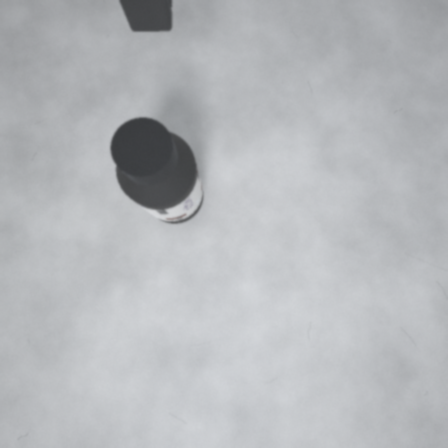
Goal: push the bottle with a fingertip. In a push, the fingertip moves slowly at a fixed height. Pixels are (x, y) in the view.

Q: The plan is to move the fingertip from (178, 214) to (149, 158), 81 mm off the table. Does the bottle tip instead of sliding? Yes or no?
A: Yes
